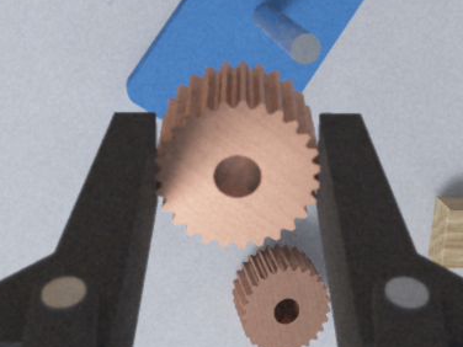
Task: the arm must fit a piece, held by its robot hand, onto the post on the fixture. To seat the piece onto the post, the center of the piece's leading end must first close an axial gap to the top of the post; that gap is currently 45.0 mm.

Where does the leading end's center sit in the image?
x=238, y=130
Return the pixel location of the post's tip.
x=305, y=49
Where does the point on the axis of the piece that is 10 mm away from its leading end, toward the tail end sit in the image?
x=237, y=162
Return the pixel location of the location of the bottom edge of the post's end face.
x=305, y=64
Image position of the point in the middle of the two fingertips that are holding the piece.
x=237, y=159
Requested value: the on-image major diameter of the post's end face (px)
31 px
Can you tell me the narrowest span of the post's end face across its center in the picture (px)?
29 px
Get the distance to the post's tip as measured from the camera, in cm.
19.2 cm
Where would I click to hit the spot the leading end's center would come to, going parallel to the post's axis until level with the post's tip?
x=198, y=66
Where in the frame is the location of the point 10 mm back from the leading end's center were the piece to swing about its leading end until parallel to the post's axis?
x=250, y=151
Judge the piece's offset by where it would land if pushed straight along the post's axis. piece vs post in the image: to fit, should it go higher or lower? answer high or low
high
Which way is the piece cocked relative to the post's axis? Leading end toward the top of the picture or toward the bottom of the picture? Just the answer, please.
Up
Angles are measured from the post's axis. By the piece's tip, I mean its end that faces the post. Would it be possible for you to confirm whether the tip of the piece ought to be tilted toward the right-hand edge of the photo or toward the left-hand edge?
It ought to be tilted toward the left-hand edge.
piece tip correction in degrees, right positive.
-12
